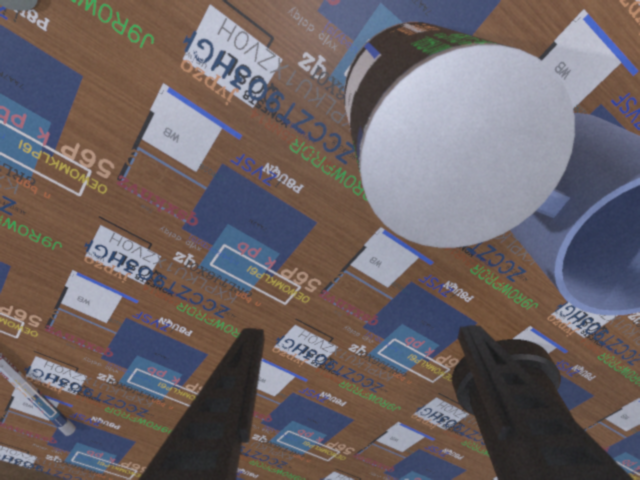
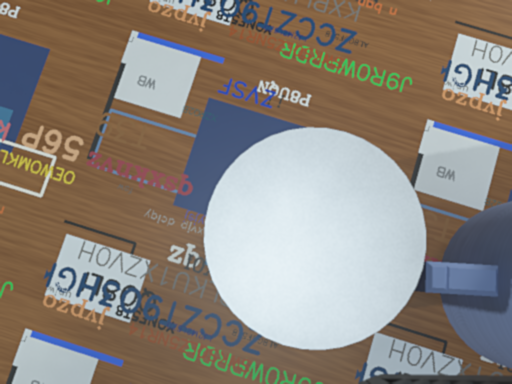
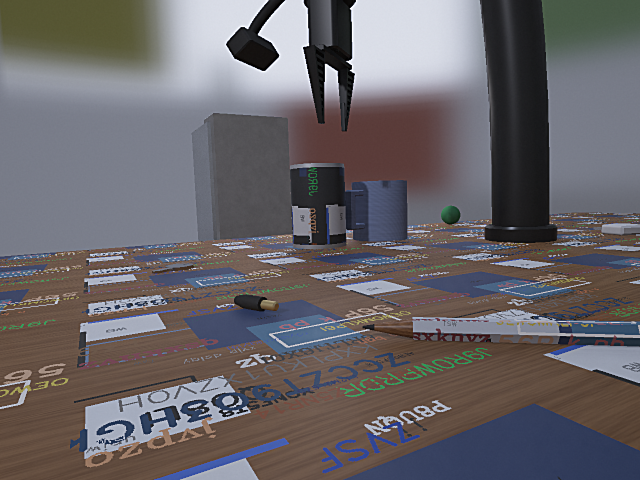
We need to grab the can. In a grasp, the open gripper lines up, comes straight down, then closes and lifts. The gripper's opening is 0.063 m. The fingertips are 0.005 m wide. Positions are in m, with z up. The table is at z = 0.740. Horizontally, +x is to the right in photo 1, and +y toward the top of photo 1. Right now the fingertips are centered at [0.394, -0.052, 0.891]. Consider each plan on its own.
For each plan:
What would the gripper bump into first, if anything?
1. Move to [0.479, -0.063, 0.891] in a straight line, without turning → Nothing
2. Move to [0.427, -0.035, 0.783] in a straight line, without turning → The can
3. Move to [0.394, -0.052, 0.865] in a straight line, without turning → Nothing
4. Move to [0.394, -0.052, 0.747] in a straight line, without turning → The can
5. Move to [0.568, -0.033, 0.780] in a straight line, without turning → The can
